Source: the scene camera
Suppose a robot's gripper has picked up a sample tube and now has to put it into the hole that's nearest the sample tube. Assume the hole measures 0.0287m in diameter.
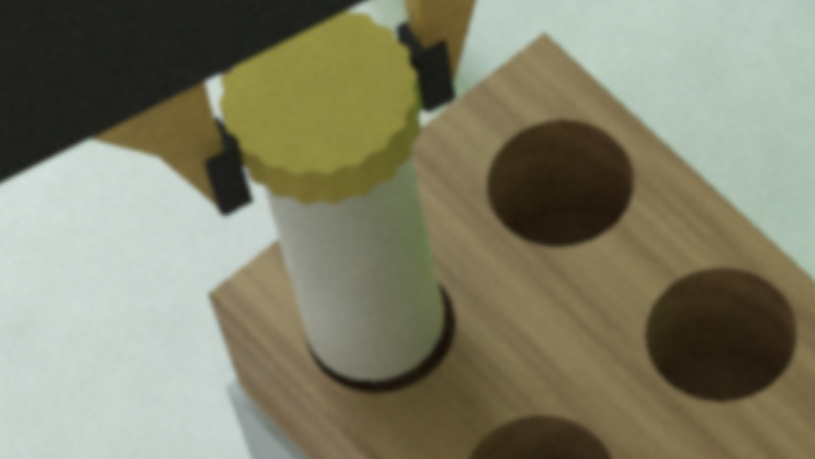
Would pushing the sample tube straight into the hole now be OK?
Yes. It's lined up and straight, so guide it straight in.
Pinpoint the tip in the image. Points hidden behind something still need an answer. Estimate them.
(375, 320)
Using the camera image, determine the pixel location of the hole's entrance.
(380, 325)
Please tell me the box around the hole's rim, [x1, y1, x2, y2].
[305, 260, 455, 392]
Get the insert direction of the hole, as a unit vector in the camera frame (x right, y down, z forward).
[0.05, 0.44, 0.90]
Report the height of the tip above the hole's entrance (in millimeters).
2.1 mm
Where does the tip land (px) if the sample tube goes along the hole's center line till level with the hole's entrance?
(376, 326)
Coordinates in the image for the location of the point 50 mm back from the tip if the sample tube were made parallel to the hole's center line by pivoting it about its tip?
(341, 184)
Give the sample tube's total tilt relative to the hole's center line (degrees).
0°
